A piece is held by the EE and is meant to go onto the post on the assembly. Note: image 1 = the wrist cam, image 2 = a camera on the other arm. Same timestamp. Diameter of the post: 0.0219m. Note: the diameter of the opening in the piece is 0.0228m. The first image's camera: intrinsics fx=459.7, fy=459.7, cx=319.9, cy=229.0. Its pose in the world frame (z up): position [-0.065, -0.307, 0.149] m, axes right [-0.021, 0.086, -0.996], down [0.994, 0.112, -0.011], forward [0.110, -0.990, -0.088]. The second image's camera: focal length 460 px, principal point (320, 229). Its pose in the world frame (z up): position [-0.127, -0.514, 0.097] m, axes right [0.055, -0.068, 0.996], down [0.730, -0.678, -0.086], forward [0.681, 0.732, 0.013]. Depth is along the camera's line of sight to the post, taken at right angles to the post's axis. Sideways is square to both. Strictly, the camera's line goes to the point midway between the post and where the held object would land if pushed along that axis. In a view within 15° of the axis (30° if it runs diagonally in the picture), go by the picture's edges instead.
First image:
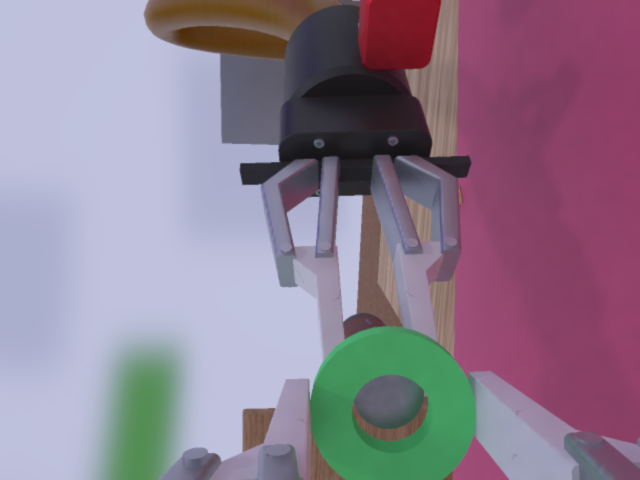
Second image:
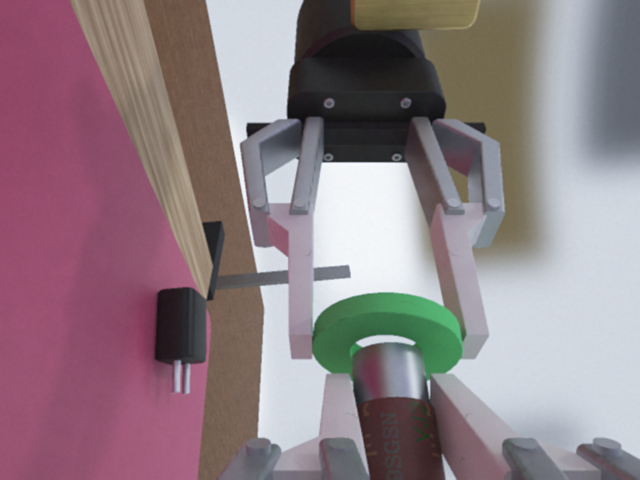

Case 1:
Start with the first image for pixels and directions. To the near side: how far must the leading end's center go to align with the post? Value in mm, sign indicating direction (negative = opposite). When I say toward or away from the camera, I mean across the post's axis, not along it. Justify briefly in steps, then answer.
The first image: leading end at (389, 403), post at (388, 393)
The second image: leading end at (385, 353), post at (386, 358)
Let g be the gap along the axis, d the offset away from the first image's camera, and s the offset to the right in the first image
s ≈ -1.0 mm
In the first image it looks 2.8 mm out along the axis: 0.36 g + 0.93 d + 0.01 s = 2.8
In the second image it looks 1.3 mm out along the axis: 0.91 g - 0.35 d + 0.21 s = 1.3
Solving: g = 2.5 mm, d = 2.1 mm
Answer: 2.1

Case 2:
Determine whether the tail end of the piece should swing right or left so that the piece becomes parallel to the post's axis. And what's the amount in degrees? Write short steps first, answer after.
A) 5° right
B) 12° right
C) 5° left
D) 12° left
Leading end at (389, 403)
10 mm back along its center line: (392, 418)
If it were straight, that would be at (395, 416)
The difference has a component of 3.1 px left
At about 3.61 px/mm, that's 3.1 / 3.61 = 0.9 mm
Its tail end leans asin(0.9 / 10) = 5° that way, so its leading end points right
Answer: A
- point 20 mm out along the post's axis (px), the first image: (400, 419)
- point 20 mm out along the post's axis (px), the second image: (381, 301)
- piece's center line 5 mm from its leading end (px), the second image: (385, 339)
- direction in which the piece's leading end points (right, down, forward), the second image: [-0.07, 0.73, -0.68]
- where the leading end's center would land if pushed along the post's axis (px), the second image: (386, 361)
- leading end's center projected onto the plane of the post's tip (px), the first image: (388, 400)

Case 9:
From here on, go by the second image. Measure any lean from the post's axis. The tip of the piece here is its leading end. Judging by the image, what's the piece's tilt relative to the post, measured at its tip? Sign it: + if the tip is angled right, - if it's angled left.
-3°

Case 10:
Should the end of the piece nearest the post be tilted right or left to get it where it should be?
right
